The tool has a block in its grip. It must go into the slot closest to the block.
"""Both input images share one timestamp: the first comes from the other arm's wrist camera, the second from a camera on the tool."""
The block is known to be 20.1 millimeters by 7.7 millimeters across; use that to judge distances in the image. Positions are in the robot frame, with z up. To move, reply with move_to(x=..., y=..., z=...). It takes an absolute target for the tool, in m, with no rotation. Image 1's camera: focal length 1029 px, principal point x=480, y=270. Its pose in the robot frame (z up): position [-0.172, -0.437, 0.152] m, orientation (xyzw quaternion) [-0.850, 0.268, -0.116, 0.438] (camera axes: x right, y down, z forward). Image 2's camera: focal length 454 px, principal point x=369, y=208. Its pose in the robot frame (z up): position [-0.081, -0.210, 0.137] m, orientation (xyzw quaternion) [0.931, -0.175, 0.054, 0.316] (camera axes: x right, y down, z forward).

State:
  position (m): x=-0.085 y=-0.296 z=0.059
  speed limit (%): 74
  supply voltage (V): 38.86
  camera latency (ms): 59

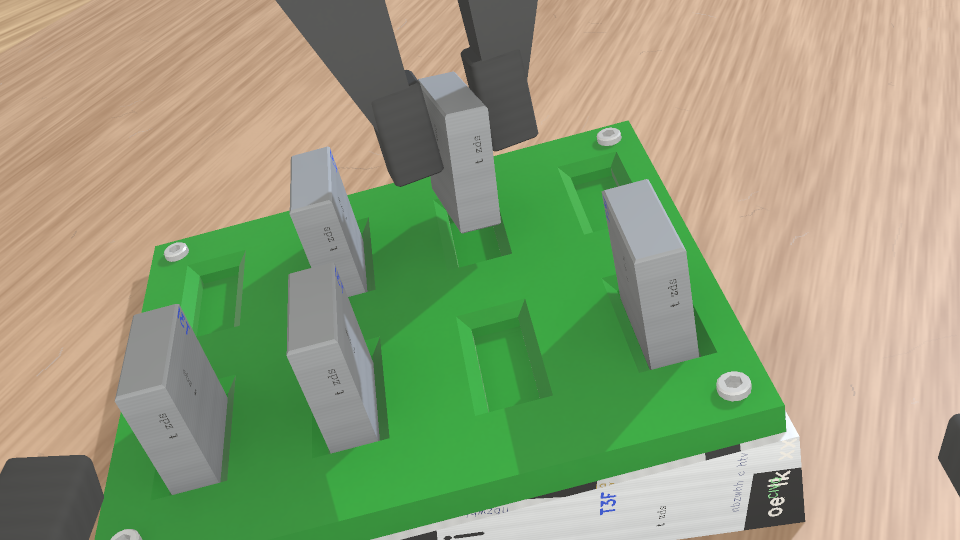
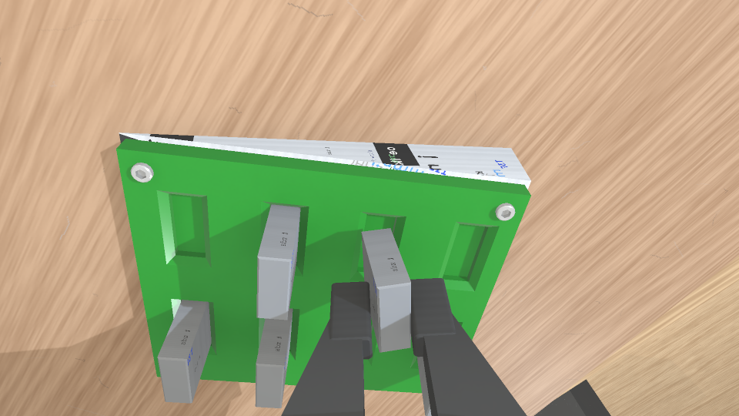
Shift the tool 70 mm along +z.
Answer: move_to(x=-0.085, y=-0.296, z=0.129)

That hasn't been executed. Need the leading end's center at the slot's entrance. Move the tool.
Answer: move_to(x=-0.084, y=-0.296, z=0.055)
